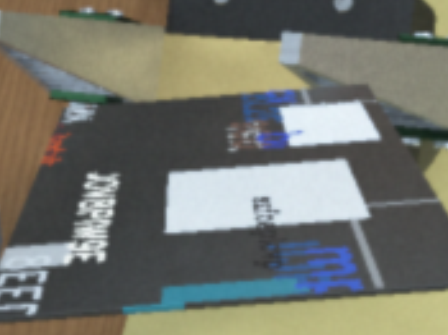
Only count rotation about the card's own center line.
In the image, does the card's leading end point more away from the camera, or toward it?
Away

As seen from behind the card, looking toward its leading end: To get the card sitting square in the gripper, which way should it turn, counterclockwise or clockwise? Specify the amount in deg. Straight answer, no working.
4.7 degrees clockwise
